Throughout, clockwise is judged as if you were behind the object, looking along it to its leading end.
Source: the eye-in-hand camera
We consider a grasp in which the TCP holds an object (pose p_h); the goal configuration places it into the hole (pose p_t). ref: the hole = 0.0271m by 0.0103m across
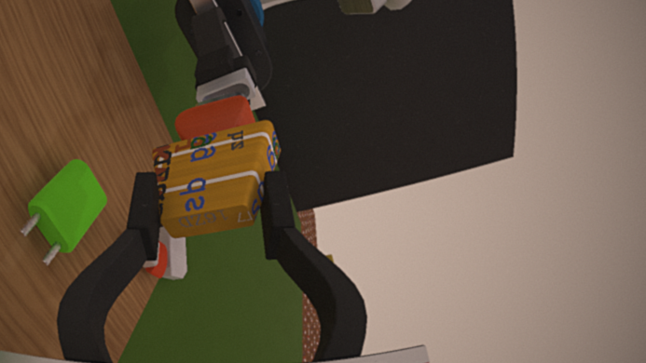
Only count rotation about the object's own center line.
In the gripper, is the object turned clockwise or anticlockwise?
Anticlockwise
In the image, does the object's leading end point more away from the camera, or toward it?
Away
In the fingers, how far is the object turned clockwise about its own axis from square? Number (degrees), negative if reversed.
-20
